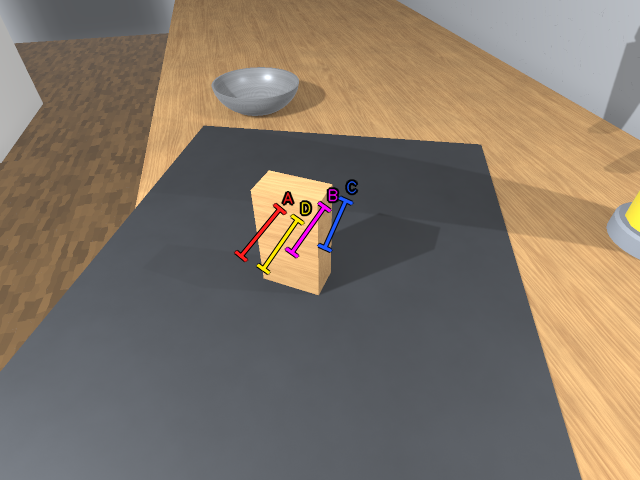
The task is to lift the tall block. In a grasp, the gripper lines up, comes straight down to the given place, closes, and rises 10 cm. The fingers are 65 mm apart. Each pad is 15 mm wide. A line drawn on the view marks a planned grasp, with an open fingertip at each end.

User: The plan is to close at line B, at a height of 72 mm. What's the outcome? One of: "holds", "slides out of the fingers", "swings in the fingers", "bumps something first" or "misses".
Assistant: holds
